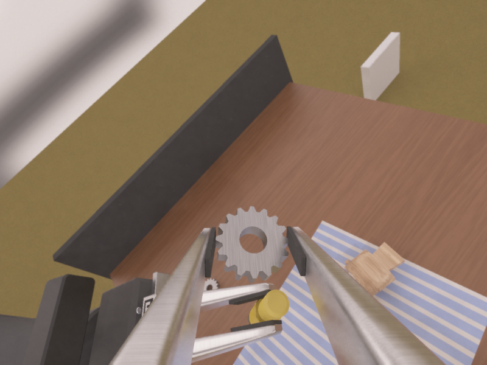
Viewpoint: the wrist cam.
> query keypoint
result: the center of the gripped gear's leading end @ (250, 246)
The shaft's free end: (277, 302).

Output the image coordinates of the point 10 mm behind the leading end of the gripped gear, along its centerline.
(253, 239)
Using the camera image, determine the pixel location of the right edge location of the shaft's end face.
(286, 302)
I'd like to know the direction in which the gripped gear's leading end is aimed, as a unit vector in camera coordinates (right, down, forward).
[-0.13, 0.54, 0.83]
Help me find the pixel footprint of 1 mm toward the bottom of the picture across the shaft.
2.1
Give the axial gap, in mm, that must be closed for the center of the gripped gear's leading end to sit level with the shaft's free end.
Hard to tell when looking along the axis: about 0 to 14 mm. A look from the side would settle it.
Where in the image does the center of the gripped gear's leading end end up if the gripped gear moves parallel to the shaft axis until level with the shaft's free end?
(249, 250)
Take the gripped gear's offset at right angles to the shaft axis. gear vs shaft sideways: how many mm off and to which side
14 mm, left
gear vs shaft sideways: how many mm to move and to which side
14 mm, right
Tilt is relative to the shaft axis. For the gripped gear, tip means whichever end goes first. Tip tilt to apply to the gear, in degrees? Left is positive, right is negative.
-4°
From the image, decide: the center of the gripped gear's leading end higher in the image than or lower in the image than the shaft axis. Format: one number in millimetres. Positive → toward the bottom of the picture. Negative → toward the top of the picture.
-27
